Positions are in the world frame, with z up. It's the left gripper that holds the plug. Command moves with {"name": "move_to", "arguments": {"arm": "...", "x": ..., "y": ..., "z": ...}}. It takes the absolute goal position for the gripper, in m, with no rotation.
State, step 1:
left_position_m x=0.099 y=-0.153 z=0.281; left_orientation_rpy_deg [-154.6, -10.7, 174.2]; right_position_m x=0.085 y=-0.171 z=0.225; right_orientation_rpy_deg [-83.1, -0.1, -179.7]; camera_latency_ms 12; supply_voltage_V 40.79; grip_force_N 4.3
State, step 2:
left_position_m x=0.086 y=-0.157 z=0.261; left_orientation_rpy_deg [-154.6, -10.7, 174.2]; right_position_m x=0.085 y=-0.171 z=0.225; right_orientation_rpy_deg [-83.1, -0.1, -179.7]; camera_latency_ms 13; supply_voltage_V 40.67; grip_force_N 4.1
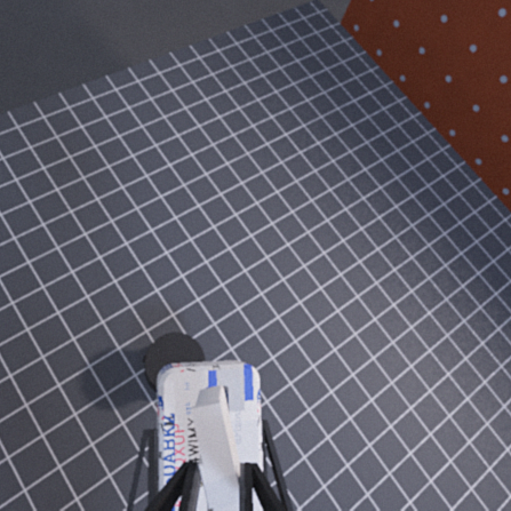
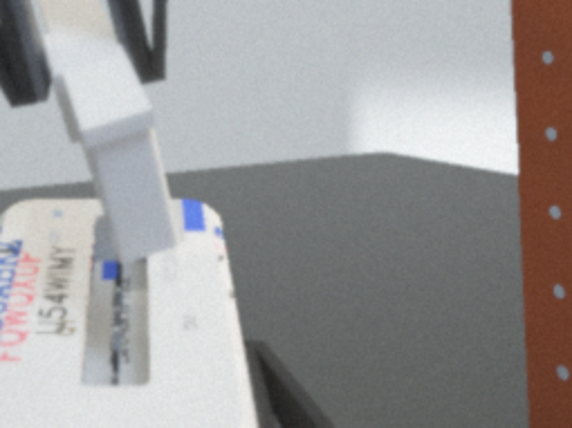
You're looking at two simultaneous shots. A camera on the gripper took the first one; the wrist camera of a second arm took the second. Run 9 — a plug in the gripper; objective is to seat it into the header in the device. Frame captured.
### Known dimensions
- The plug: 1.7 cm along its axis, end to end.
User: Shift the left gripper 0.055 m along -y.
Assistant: {"name": "move_to", "arguments": {"arm": "left", "x": 0.086, "y": -0.212, "z": 0.261}}
